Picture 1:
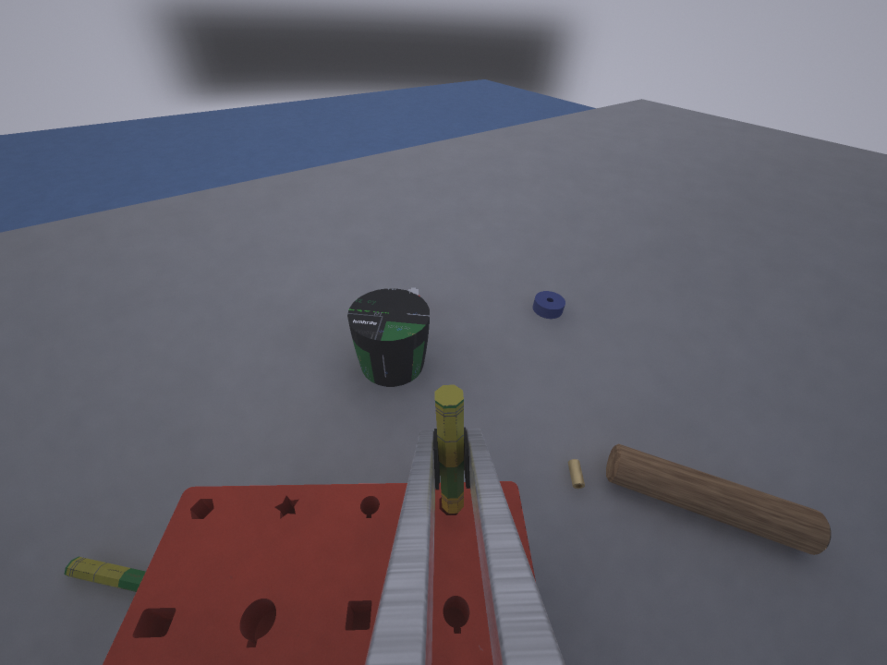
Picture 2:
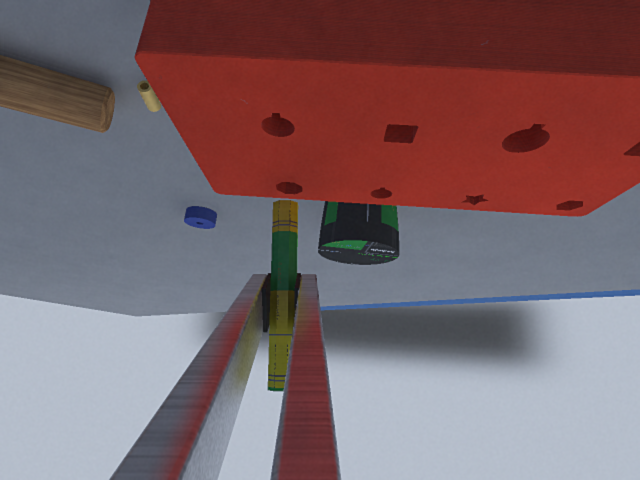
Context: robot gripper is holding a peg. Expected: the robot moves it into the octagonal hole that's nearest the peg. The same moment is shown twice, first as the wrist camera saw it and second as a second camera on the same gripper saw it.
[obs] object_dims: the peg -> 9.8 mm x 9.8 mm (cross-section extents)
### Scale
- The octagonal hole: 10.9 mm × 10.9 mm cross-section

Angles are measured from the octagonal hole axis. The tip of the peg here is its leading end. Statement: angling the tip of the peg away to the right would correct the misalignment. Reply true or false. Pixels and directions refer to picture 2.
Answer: true

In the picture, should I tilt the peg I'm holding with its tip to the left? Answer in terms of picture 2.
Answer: No

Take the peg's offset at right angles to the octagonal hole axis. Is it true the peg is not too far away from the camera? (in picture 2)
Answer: Yes

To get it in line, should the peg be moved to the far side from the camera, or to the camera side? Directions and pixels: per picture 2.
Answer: To the far side from the camera, 3.3 mm.

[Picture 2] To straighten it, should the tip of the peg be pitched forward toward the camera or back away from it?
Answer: The tip should be pitched back away from the camera.
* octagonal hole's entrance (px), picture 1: (450, 503)
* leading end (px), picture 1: (452, 502)
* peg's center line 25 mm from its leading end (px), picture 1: (451, 470)
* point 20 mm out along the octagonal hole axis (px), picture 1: (453, 483)
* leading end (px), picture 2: (285, 203)
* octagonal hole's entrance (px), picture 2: (289, 188)
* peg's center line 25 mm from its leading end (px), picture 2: (284, 265)
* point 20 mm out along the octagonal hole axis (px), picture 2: (284, 233)
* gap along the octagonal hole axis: 8.7 mm
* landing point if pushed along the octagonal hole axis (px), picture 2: (287, 184)
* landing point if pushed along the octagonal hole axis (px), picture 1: (451, 510)
